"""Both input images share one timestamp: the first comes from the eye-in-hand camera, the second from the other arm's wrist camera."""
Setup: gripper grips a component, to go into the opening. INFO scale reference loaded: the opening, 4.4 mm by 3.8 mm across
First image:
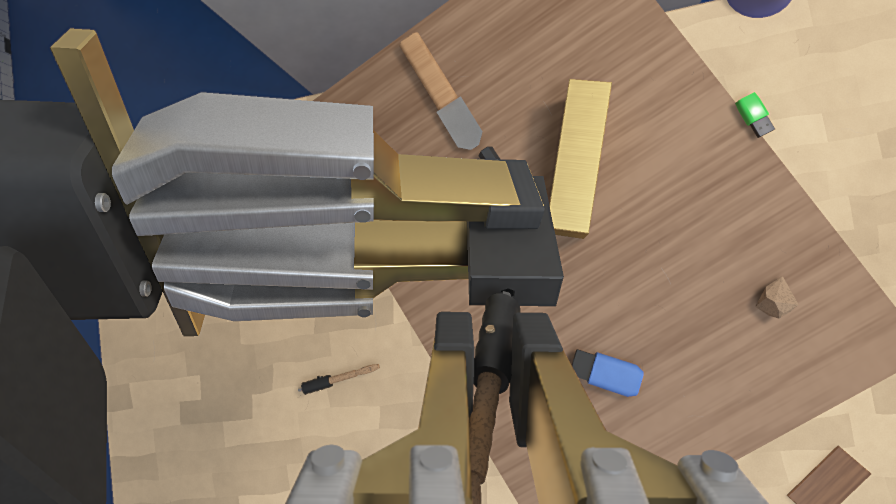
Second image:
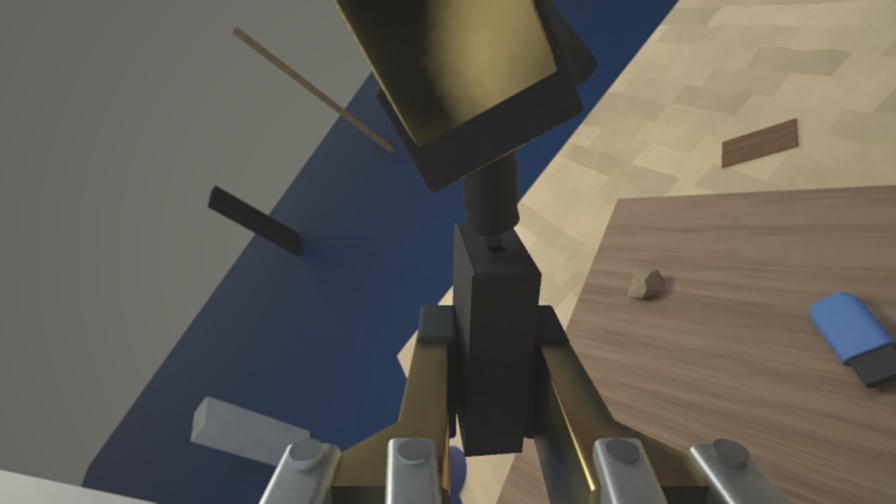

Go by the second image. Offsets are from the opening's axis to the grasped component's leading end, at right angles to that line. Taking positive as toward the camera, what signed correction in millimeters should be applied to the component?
-1.2 mm

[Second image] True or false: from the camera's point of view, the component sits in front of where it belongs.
True

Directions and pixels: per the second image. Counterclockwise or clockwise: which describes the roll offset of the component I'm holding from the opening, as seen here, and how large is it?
Counterclockwise, 21°.

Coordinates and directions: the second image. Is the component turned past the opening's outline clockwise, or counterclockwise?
counterclockwise

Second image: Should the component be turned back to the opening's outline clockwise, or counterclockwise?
clockwise

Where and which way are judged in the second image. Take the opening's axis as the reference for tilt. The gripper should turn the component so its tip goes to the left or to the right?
So the tip goes to the left.

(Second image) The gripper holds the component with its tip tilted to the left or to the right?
The tip is tilted to the right.

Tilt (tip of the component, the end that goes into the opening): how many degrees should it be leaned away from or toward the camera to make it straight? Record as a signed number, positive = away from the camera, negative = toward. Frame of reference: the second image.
-13°

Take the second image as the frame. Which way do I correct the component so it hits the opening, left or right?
right

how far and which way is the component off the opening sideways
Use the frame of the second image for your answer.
1.0 mm left
